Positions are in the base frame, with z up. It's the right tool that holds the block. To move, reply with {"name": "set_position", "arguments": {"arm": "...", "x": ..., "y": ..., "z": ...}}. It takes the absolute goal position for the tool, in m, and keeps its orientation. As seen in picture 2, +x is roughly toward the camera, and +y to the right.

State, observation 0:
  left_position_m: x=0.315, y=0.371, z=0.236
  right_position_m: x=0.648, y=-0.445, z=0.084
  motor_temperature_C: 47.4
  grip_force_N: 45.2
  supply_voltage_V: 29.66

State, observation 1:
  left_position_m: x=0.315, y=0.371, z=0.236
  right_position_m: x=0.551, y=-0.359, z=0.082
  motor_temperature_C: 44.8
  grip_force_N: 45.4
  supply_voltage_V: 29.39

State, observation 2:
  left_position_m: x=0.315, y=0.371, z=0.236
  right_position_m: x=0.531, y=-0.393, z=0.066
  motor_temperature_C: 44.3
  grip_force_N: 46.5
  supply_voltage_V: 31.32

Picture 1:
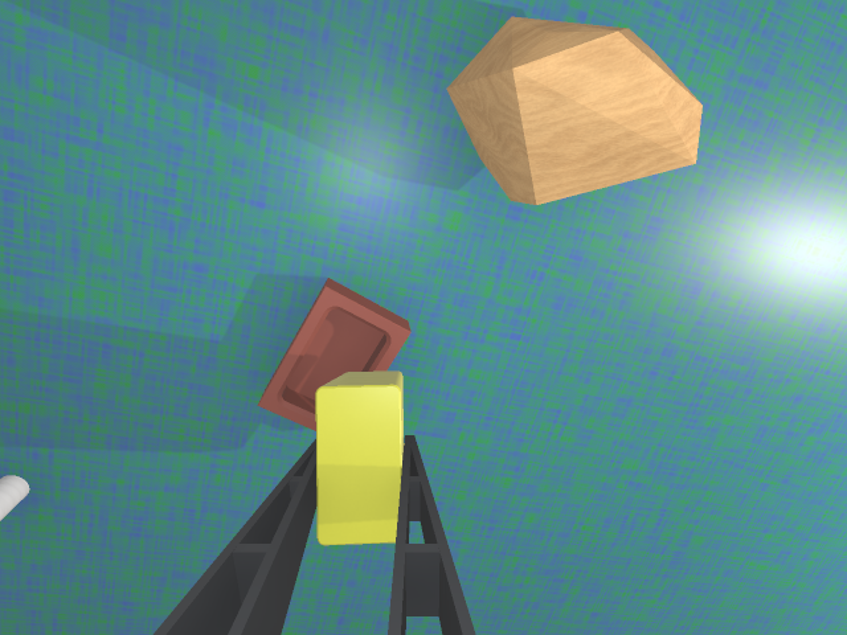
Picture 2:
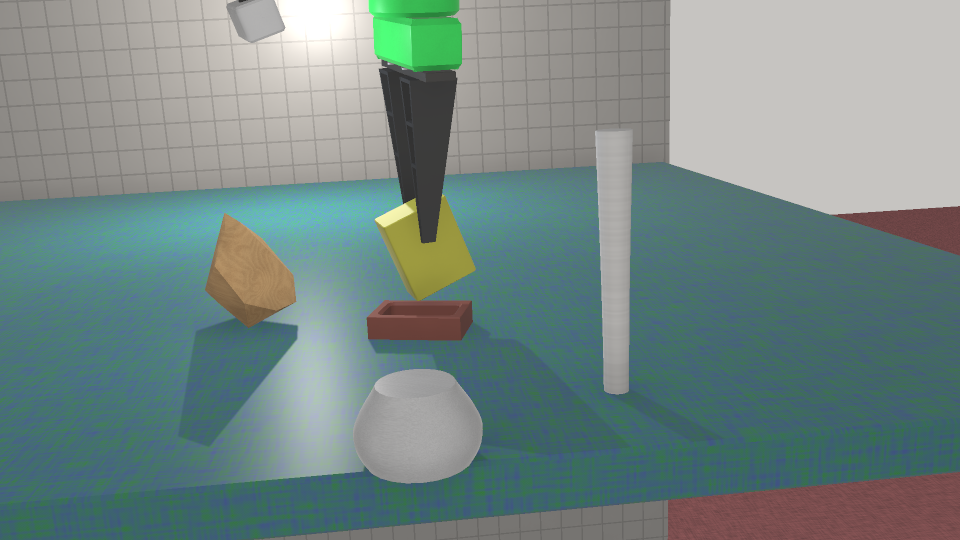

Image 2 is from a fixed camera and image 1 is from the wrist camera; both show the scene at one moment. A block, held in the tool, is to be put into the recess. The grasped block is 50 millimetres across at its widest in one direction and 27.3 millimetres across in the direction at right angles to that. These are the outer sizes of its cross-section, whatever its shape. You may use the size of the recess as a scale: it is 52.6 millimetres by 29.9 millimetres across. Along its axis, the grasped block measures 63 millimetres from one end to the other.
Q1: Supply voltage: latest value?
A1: 31.32 V
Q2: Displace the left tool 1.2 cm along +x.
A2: {"name": "set_position", "arguments": {"arm": "left", "x": 0.327, "y": 0.371, "z": 0.236}}
